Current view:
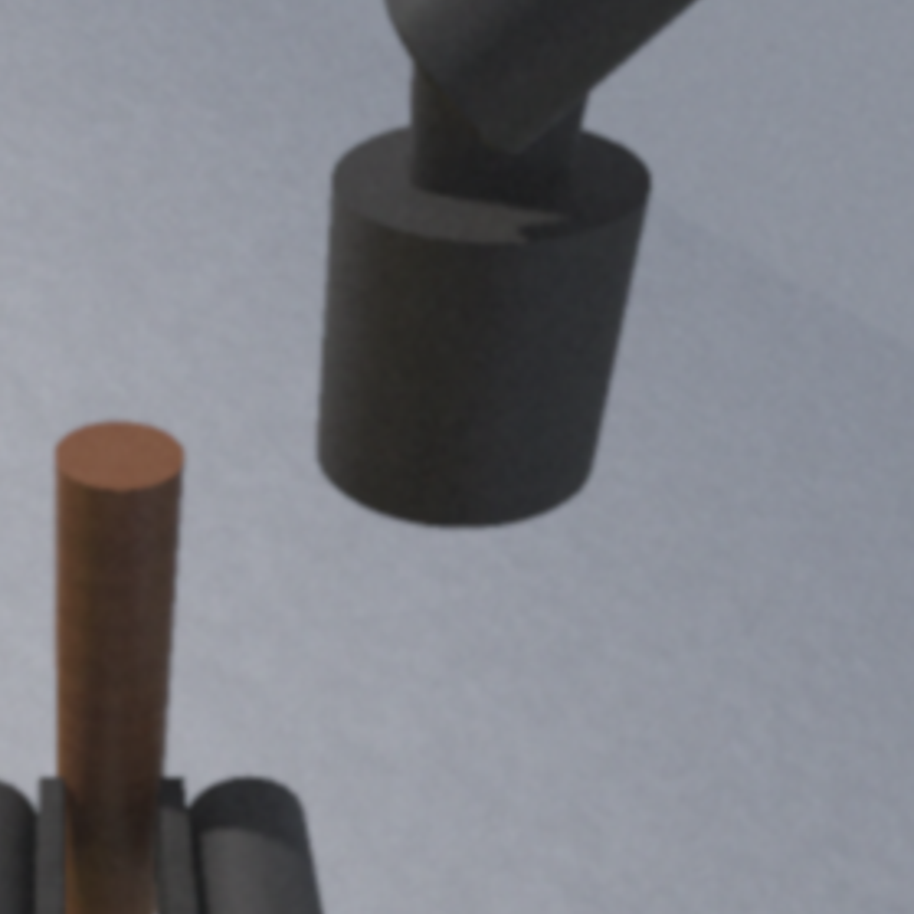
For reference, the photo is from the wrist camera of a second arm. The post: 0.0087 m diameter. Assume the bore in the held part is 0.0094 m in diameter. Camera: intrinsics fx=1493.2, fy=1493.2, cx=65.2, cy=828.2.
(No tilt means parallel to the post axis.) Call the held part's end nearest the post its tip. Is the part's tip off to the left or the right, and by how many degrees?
The right, 4°
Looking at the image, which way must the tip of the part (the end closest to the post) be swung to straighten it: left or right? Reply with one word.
left
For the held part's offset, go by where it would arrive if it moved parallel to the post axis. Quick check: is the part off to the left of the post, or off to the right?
It's off to the right.
